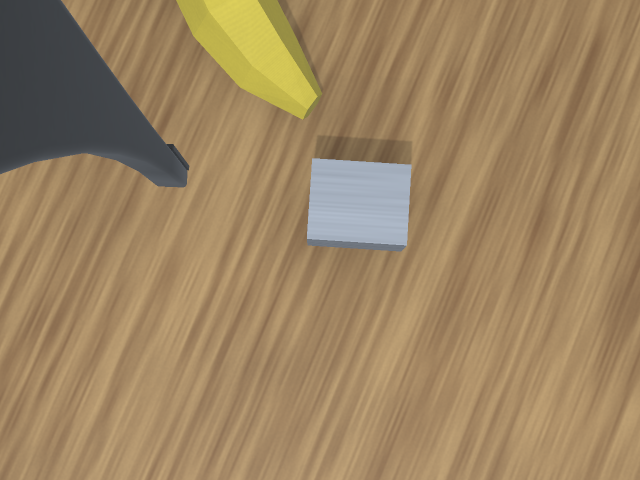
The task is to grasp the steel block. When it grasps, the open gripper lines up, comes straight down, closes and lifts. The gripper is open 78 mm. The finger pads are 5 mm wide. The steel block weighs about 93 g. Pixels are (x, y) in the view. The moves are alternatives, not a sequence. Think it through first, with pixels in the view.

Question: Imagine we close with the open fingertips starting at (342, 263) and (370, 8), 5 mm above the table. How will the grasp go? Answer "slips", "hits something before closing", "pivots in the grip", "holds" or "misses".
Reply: Way in: clear.
The fingers overlap it by 13 mm from their tips.
Width at the pads: 23 mm
Once gripped, the pads press on it about 5° from head-on.
Weight: about 93 g
Center of mass: (357, 206), 3 mm horizontally from the middle of where it's gripped
The pads can hold that.
Answer: holds

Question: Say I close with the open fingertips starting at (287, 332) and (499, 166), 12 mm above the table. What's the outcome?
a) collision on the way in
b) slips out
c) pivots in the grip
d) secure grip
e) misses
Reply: Way in: clear.
The fingers overlap it by 7 mm from their tips.
They meet a corner or a slope.
That's too steep for friction to hold.
Answer: b

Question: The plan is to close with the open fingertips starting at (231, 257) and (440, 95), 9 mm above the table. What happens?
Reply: Way in: clear.
The fingers overlap it by 9 mm from their tips.
They meet a corner or a slope.
That's too steep for friction to hold.
Answer: It slips out as the fingers close.

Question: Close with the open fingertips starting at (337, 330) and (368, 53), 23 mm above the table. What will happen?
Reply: Way in: clear.
Between the pads: nothing. They close 5 mm short of it.
Answer: The fingers miss it, and close on air.

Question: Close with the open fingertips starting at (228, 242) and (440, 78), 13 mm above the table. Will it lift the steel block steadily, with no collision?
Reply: Way in: clear.
The fingers overlap it by 6 mm from their tips.
They meet a corner or a slope.
That's too steep for friction to hold.
Answer: No.

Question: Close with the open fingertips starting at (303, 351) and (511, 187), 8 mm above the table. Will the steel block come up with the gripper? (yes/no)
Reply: Way in: clear.
Between the pads: nothing. They close 3 mm to the side of it.
Answer: no
